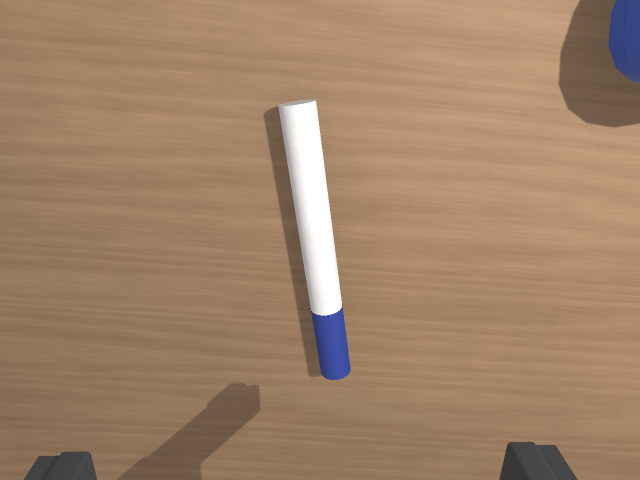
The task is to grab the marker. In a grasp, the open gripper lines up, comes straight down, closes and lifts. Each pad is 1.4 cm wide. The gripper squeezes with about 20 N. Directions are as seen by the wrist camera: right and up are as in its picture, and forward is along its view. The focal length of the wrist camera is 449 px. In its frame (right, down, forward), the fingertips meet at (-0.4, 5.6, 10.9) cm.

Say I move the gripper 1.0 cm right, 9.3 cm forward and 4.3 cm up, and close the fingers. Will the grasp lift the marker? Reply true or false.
false
